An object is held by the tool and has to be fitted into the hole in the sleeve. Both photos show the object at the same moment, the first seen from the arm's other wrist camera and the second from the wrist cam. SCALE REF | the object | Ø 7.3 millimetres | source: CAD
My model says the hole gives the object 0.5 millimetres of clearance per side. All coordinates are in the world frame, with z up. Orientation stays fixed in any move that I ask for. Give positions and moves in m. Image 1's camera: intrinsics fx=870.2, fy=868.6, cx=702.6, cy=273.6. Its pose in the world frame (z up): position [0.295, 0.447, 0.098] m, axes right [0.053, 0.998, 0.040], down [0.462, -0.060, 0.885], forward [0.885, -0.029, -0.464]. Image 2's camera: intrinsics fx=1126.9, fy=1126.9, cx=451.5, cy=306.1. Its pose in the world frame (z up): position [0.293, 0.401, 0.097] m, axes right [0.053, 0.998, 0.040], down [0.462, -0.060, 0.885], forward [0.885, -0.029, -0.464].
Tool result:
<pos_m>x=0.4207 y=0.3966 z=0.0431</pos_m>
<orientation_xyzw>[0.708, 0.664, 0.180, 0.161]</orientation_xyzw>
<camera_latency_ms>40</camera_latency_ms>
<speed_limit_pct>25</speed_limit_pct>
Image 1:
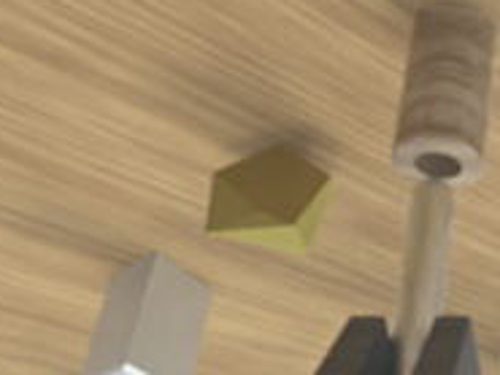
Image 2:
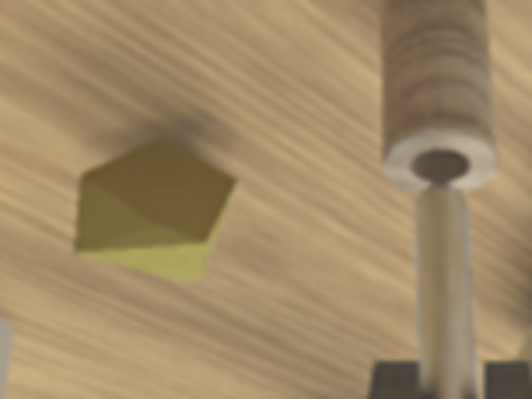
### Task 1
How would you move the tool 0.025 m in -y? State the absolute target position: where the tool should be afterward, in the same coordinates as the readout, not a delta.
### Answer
x=0.4207 y=0.3716 z=0.0431
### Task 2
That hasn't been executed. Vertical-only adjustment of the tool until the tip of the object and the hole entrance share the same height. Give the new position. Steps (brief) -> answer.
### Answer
Now at x=0.4207 y=0.3966 z=0.0431
Move by x=0.0000 y=0.0000 z=-0.0036
x: 0.4207 + 0.0000 = 0.4207
y: 0.3966 + 0.0000 = 0.3966
z: 0.0431 - 0.0036 = 0.0395
Final answer: x=0.4207 y=0.3966 z=0.0395
